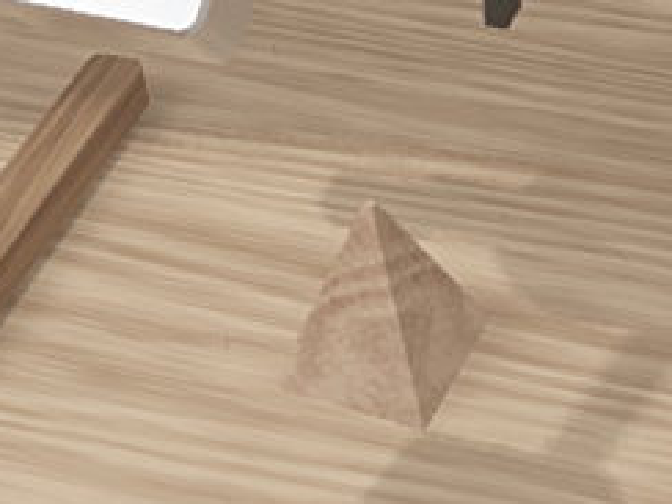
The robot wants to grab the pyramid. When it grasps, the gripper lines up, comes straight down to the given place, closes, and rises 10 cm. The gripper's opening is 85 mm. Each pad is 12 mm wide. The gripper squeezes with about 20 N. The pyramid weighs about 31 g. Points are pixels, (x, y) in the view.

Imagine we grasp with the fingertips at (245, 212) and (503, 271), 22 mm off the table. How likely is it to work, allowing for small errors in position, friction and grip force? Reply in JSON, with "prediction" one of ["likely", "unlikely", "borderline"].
{"prediction": "unlikely"}
